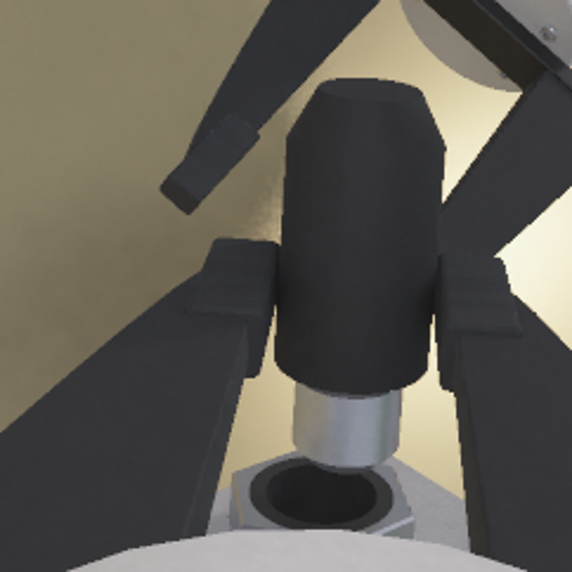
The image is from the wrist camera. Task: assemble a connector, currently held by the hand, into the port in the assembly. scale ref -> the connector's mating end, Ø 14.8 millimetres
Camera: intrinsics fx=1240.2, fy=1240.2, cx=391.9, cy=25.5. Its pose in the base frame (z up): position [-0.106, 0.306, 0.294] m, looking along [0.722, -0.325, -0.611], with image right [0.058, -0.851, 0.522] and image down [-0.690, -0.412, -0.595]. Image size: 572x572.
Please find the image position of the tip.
(344, 454)
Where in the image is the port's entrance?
(321, 493)
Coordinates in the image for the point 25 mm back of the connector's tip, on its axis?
(356, 281)
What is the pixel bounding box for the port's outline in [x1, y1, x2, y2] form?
[265, 464, 377, 524]
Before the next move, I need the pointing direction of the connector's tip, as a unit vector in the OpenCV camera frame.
[-0.07, 0.98, 0.17]
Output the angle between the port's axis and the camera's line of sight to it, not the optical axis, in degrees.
60 deg
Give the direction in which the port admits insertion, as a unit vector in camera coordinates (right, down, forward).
[-0.08, 0.98, 0.16]
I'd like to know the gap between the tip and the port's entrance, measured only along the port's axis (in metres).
0.0065 m
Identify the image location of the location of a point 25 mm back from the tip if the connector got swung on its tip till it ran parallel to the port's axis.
(358, 280)
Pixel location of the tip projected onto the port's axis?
(325, 449)
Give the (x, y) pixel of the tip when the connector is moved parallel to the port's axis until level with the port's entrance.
(340, 497)
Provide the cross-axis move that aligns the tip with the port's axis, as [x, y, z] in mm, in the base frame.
[0.6, 2.2, -1.6]
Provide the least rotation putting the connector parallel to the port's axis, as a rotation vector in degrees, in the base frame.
[0, 0, -1]
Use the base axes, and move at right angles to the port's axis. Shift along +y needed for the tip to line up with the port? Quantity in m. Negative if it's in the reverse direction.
0.0022
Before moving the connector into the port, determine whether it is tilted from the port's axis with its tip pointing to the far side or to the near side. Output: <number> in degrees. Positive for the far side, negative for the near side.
1
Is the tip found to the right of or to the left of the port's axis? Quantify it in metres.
Right, 0.0027 m
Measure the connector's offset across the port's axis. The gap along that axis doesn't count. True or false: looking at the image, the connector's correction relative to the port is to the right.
False
